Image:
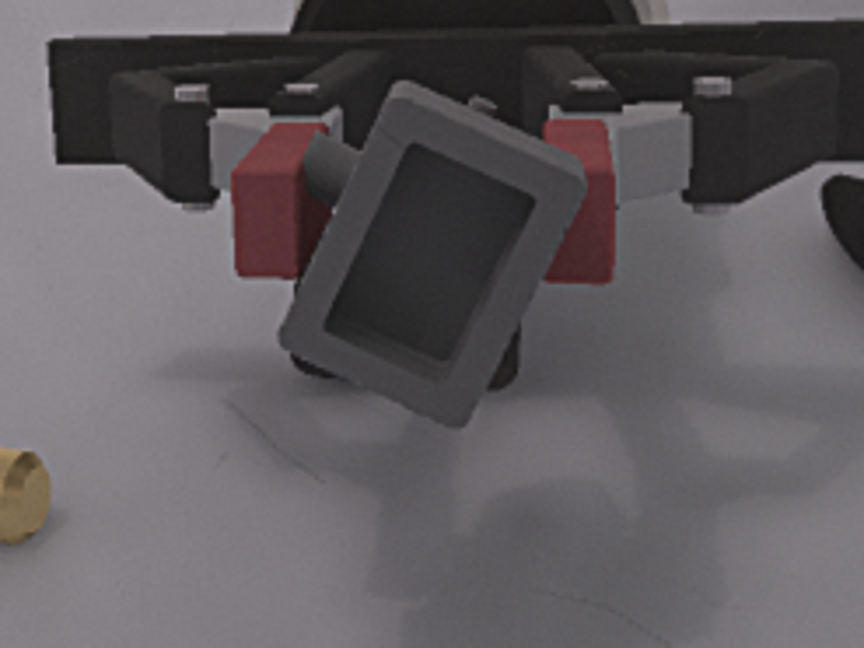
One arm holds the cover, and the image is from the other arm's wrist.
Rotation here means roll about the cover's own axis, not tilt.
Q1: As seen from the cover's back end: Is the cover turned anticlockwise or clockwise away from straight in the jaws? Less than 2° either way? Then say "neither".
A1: Anticlockwise
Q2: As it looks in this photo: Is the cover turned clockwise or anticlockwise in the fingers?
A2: Clockwise
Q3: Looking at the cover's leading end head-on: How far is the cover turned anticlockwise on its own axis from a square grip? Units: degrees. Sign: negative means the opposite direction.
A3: -25.9
